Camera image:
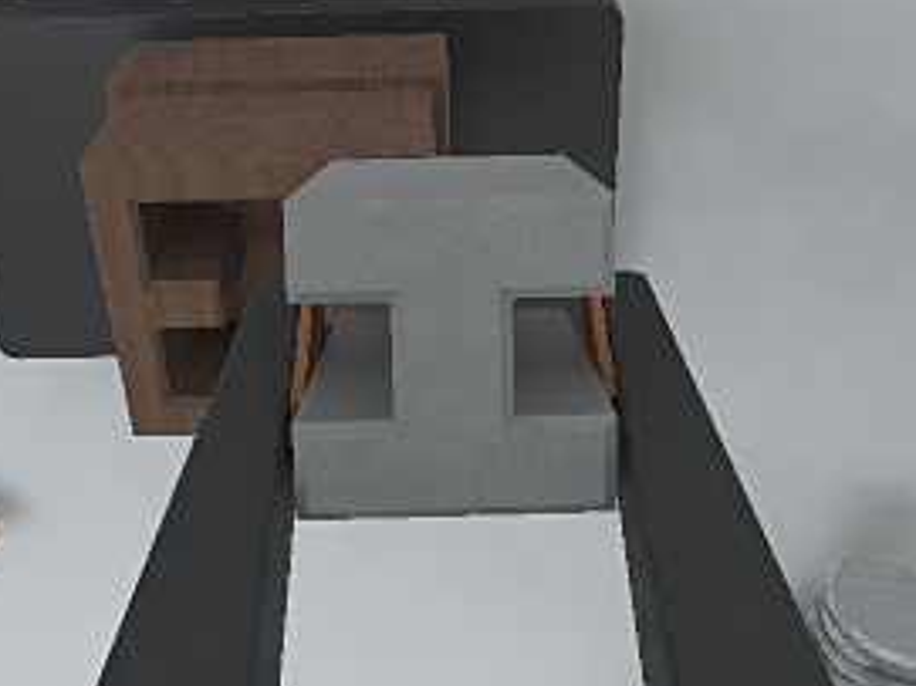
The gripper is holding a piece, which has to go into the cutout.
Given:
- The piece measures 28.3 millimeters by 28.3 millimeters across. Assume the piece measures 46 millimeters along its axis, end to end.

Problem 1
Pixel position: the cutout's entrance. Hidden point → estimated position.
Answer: (270, 306)
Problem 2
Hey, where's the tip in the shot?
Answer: (450, 268)
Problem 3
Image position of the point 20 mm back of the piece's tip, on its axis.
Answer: (451, 300)
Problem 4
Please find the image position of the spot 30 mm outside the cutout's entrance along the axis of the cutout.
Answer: (232, 458)
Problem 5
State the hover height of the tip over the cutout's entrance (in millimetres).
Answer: 5.2
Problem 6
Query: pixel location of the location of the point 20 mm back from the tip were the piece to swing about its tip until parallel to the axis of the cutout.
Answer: (450, 364)
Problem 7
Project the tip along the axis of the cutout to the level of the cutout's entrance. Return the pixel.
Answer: (450, 247)
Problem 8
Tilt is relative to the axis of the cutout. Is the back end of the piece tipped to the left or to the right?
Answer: left
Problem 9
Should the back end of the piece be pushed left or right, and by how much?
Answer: Right, 3°
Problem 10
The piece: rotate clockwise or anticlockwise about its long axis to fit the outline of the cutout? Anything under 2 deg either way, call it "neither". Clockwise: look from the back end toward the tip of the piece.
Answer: neither
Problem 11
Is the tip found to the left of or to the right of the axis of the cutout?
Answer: right
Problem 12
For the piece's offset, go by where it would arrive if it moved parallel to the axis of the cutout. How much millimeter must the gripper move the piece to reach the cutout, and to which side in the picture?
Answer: 22.3 mm to the left
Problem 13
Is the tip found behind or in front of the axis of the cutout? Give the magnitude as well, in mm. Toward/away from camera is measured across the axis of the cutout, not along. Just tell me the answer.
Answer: 12.5 mm in front
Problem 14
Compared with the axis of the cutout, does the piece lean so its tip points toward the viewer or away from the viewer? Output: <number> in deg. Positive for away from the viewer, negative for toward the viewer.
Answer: 22
